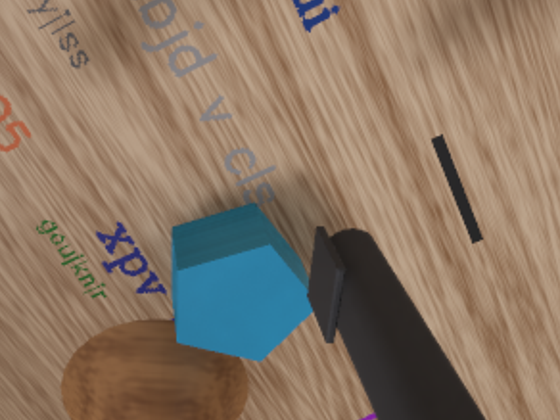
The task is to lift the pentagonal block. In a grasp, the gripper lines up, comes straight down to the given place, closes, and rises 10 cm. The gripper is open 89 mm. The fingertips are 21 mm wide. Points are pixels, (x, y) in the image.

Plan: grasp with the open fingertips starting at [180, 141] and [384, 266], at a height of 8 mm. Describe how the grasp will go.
It slips out as the fingers close.
